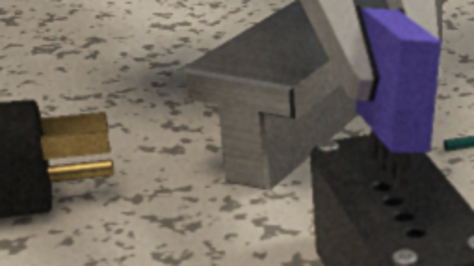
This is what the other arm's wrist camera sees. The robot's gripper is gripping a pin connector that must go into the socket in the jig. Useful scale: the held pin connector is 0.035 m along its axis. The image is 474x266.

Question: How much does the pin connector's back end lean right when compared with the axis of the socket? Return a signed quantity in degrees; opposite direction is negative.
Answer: 6

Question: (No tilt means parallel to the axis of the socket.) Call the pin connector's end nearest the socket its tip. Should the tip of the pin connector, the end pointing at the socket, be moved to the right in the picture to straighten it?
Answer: Yes

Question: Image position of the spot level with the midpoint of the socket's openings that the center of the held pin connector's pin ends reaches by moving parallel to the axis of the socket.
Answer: [388, 202]

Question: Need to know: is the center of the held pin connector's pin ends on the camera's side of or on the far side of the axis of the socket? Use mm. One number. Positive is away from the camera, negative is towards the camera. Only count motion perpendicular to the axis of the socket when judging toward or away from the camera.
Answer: 3.2

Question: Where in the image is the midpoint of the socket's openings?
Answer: [398, 208]

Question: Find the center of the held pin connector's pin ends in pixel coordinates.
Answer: [387, 172]

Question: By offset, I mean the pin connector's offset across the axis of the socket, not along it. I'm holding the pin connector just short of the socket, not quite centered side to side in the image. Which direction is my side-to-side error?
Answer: Leftward.

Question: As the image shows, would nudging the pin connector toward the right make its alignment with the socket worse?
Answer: No

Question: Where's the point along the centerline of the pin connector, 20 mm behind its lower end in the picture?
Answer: [394, 89]

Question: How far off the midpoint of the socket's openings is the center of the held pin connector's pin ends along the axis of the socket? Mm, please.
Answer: 8.0 mm

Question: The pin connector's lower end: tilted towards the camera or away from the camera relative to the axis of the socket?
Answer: Towards

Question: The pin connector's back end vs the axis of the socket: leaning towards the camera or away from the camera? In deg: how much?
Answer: 9 degrees away

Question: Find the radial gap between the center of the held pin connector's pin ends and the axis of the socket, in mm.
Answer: 3.9
